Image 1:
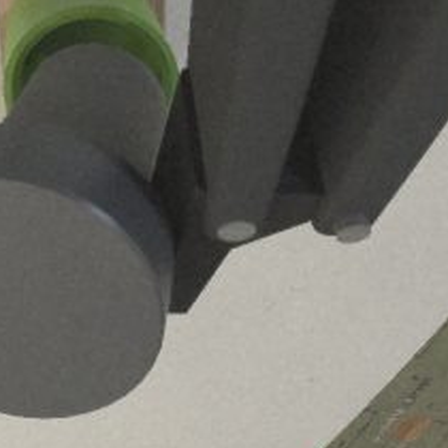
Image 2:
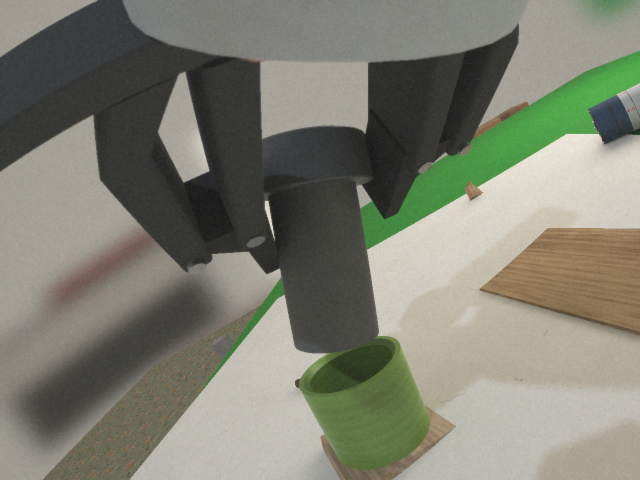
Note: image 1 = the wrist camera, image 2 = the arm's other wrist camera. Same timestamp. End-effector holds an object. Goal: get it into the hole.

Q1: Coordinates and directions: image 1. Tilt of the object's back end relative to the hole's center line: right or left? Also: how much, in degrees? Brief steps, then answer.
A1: Tip at [95, 111]
50 mm back along its center line: [33, 258]
If it were straight, that would be at [124, 271]
The difference has a component of 87.3 px left
At about 7.32 px/mm, that's 87.3 / 7.32 = 11.9 mm
Its back end leans asin(11.9 / 50) = 14° that way, so its tip points right
Answer: 14 deg left
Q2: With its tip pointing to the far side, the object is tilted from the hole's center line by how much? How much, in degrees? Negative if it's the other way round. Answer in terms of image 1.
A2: 4
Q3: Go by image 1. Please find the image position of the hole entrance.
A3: [92, 89]
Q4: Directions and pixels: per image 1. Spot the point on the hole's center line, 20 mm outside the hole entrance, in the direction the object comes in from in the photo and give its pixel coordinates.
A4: [100, 134]
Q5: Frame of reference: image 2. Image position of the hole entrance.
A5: [348, 364]
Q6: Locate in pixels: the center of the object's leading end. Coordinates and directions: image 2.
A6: [336, 337]
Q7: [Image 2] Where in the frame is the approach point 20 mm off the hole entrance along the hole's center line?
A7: [324, 311]
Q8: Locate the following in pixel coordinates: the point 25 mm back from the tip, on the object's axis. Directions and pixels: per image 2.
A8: [323, 260]
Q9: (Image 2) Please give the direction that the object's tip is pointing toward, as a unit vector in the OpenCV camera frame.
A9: [0.17, 0.99, 0.04]
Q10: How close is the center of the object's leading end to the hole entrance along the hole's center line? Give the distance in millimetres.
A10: 10.4 mm
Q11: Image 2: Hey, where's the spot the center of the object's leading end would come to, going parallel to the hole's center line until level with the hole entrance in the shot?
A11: [349, 363]
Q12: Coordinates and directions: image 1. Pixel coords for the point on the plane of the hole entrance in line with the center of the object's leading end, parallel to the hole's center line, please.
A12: [91, 89]
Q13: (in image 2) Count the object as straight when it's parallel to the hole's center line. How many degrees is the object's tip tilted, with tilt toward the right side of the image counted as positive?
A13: -14°
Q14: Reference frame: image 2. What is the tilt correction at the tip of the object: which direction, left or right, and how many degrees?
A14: Right, 14°
